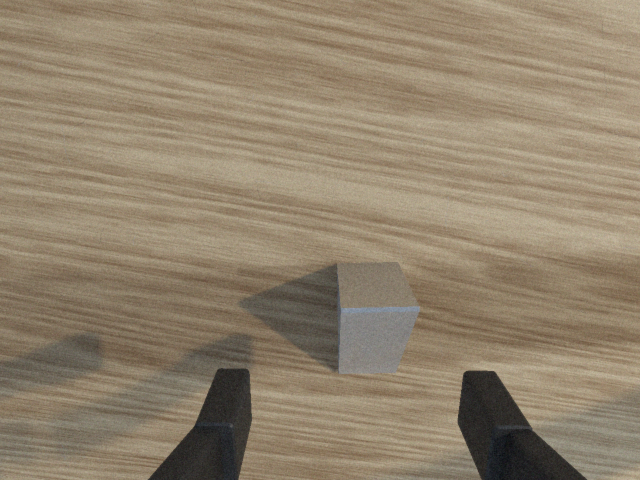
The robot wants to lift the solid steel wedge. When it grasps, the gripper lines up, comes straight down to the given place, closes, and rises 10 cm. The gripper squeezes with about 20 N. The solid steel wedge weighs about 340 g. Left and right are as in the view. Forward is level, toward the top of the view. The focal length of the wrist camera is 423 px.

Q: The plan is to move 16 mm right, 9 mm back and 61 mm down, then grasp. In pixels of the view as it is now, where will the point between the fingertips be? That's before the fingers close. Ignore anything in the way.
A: [381, 323]

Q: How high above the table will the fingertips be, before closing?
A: 22 mm

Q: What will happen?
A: It's held firmly, and lifts cleanly.
